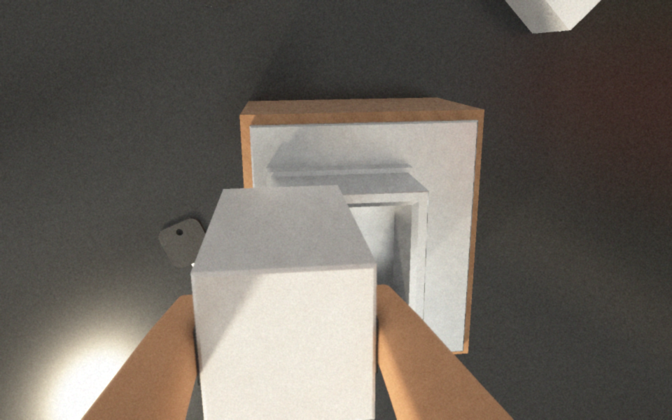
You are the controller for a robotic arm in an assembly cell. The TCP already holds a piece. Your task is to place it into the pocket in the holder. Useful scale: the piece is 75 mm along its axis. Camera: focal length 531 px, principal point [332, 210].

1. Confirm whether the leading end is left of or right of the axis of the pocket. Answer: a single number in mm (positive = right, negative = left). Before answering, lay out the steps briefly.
Leading end at [283, 240], pocket at [350, 268]
Gap along the axis ≈ 1.5 mm
Pushed straight in, it lands at [283, 238]
Its miss has a component of 60.3 px left
Scale that way ≈ 2.75 px/mm
Offset = 60.3 / 2.75 = 21.9 mm
So: -21.9
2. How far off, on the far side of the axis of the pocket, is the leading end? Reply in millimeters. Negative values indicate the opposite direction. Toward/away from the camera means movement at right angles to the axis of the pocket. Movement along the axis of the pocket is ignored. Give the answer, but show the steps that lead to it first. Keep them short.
Leading end at [283, 240], pocket at [350, 268]
Gap along the axis ≈ 1.5 mm
Pushed straight in, it lands at [283, 238]
Its miss has a component of 43.0 px toward the camera
Scale that way ≈ 2.57 px/mm
Offset = 43.0 / 2.57 = 16.7 mm
So: -16.7
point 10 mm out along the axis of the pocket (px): [354, 279]
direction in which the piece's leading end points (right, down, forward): [-0.10, -0.27, 0.96]
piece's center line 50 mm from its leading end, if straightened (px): [285, 302]
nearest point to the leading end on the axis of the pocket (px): [351, 270]
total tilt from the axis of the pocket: 0°
